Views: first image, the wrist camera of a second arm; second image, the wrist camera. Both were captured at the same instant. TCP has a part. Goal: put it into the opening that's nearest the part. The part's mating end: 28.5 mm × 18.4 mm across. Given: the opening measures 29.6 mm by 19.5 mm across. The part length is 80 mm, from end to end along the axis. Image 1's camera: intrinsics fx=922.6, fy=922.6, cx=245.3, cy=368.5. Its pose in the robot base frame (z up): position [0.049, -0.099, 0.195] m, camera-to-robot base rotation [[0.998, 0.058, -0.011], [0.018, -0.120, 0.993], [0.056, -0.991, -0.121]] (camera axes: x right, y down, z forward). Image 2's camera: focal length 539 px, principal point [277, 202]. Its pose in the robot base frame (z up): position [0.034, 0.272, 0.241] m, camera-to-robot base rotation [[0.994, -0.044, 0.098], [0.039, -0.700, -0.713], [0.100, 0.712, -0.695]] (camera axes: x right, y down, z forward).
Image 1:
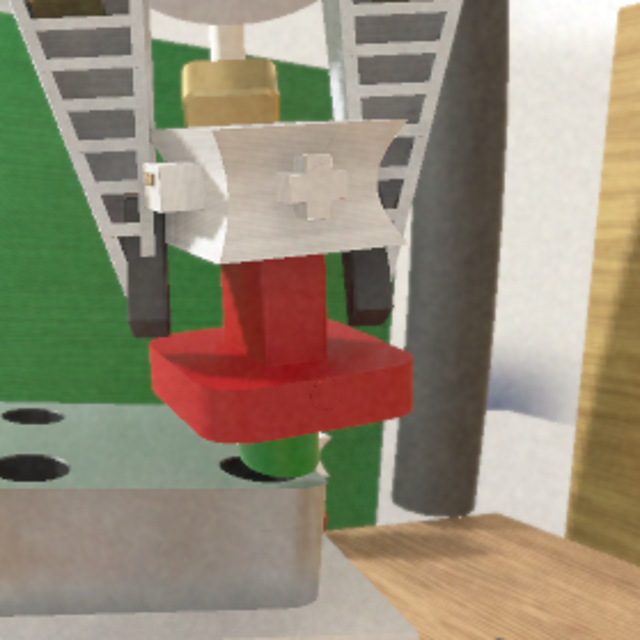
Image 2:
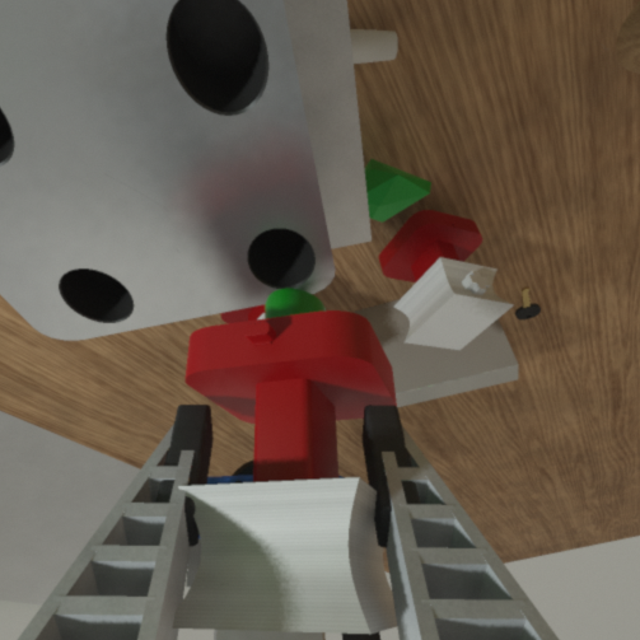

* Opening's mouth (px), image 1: [258, 468]
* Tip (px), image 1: [278, 458]
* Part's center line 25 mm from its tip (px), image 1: [274, 361]
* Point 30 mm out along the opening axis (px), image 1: [264, 356]
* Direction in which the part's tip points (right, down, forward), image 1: [0.05, 0.96, 0.26]
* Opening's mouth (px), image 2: [281, 260]
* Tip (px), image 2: [296, 307]
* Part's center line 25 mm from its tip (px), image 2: [297, 386]
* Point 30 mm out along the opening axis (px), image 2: [293, 349]
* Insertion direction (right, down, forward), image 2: [-0.10, -0.71, 0.69]
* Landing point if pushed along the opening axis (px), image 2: [293, 290]
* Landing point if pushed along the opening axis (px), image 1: [276, 484]
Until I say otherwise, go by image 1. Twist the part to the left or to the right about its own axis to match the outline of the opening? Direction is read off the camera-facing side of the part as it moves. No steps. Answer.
Left
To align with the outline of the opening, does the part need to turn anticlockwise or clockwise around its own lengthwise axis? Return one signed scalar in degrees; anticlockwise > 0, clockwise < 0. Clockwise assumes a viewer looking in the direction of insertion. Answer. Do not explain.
-8
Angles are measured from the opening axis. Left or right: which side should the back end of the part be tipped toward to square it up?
Right
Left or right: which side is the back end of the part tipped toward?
Left
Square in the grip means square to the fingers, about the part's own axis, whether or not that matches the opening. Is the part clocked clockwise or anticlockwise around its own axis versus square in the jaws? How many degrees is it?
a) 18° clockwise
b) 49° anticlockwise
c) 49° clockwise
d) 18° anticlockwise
d
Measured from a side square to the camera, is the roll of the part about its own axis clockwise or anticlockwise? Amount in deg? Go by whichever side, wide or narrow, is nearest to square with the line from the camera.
Anticlockwise, 22°
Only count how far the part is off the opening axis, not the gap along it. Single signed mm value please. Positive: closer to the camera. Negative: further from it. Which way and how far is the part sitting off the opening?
15.8
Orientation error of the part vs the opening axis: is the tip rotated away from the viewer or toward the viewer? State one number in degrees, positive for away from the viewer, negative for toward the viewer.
9
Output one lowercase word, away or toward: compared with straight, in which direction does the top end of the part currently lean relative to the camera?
toward
